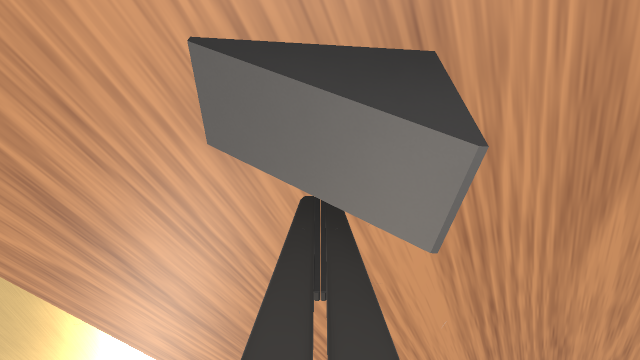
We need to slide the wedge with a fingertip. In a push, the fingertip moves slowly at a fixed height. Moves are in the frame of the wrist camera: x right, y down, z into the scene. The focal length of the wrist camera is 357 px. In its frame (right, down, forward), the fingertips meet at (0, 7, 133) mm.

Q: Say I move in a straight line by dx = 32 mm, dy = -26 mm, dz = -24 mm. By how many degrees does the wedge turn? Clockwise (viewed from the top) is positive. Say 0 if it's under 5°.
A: -30

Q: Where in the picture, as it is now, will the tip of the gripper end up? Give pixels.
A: (425, 118)

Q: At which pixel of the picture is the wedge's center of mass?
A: (346, 128)

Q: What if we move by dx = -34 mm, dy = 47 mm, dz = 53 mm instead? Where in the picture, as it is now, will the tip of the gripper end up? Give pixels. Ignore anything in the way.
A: (255, 285)
